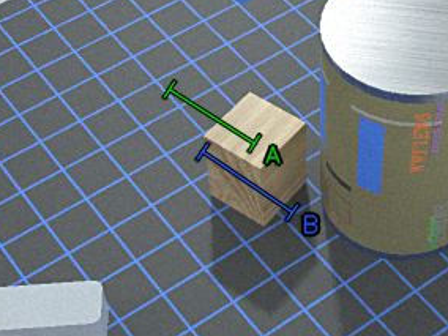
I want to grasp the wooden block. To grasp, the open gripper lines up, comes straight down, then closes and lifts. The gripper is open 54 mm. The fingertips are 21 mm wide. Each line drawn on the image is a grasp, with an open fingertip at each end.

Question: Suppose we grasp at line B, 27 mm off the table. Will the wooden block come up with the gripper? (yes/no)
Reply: yes
